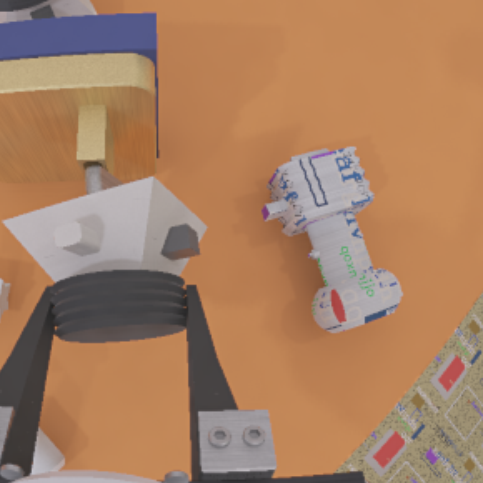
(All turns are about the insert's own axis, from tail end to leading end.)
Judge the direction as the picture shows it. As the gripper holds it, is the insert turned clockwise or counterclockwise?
Counterclockwise
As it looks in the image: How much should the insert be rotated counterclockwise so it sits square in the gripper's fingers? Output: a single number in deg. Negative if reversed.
-20.8
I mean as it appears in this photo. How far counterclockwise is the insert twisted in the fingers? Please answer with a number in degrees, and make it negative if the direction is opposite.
20.8
